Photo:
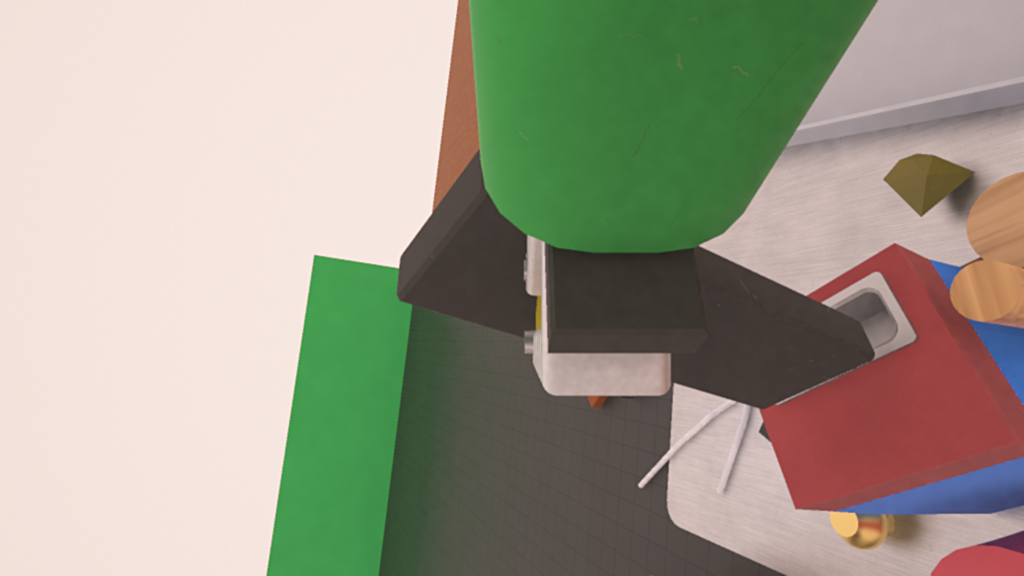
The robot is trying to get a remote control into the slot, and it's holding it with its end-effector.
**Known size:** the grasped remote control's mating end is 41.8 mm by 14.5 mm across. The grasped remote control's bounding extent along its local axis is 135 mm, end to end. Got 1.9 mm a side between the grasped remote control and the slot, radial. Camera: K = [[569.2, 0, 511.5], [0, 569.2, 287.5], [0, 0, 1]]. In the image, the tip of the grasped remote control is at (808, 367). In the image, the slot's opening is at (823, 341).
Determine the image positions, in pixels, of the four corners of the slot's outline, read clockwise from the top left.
(761, 348), (872, 286), (898, 333), (778, 391)
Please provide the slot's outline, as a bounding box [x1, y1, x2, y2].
[761, 286, 898, 391]
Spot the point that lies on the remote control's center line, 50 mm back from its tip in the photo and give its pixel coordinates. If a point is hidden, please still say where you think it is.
(702, 327)
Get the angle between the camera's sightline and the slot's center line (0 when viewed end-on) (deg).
33 degrees
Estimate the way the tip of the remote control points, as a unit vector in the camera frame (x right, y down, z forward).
[0.84, 0.29, 0.46]
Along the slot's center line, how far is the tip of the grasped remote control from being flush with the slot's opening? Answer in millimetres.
16.7 mm
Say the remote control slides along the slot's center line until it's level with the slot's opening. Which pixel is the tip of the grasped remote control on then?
(837, 374)
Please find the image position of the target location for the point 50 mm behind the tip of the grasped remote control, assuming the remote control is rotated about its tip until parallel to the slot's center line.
(701, 340)
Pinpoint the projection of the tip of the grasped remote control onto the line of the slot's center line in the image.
(794, 333)
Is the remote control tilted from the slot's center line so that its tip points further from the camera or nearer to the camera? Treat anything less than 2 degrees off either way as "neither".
neither
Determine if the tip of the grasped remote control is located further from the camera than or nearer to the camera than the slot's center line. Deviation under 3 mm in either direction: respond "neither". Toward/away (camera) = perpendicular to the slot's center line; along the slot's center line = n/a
Nearer
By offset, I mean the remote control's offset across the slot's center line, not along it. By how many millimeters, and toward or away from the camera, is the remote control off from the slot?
8.3 mm toward the camera.
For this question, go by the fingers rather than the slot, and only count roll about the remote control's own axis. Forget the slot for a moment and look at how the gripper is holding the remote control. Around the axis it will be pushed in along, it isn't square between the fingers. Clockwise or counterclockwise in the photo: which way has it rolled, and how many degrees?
counterclockwise, 9 degrees
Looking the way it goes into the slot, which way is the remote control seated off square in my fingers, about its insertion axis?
Counterclockwise
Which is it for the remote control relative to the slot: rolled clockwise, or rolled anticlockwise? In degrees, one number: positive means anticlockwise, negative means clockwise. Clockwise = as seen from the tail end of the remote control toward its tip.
0
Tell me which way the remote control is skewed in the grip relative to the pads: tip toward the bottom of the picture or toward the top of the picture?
Down
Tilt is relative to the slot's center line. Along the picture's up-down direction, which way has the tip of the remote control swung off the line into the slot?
Downward
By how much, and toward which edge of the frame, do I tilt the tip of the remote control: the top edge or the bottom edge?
4° toward the top edge
